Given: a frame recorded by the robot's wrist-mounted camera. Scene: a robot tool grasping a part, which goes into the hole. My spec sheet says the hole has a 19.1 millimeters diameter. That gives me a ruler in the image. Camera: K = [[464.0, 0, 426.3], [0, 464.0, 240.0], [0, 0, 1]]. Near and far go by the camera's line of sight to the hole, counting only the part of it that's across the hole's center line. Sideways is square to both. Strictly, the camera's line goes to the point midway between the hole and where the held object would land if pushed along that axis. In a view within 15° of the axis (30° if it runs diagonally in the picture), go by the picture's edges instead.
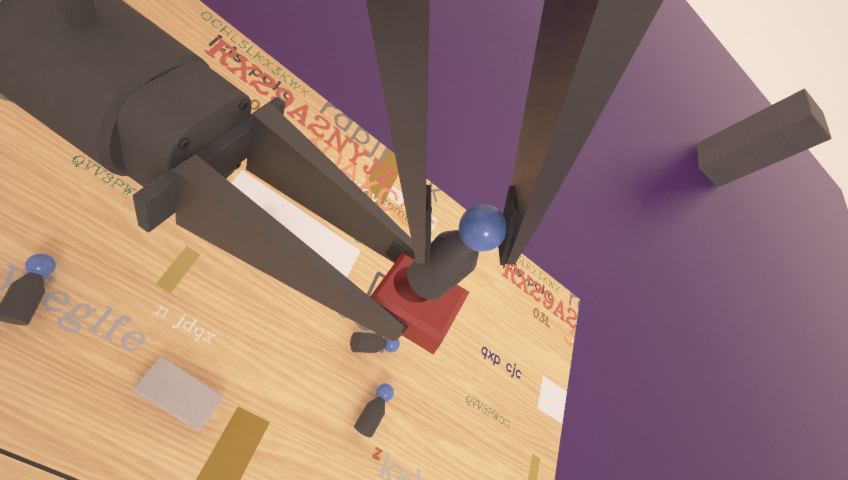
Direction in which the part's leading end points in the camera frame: [-0.49, 0.52, 0.70]

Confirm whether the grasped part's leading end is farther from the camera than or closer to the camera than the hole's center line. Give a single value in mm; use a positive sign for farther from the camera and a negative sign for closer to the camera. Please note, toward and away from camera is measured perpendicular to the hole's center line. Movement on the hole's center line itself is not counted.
-16.5

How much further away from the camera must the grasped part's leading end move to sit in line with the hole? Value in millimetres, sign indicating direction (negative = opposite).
16.5
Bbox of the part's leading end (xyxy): [407, 261, 445, 299]
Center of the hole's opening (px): [414, 283]
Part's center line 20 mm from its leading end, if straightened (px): [441, 249]
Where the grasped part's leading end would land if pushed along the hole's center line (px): [408, 316]
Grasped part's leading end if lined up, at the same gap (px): [432, 244]

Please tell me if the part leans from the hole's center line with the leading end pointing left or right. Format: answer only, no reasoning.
Left

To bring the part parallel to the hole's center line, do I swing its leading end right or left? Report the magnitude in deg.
14° right
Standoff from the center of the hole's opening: 30.7 mm
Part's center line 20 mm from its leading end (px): [455, 253]
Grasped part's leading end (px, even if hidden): [426, 279]
